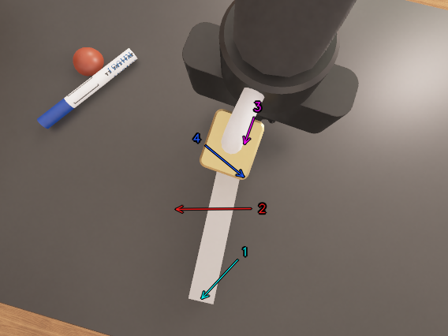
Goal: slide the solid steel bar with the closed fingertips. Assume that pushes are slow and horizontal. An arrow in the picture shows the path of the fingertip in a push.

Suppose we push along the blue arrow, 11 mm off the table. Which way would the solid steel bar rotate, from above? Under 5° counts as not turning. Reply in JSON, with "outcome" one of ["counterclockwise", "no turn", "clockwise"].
{"outcome": "clockwise"}
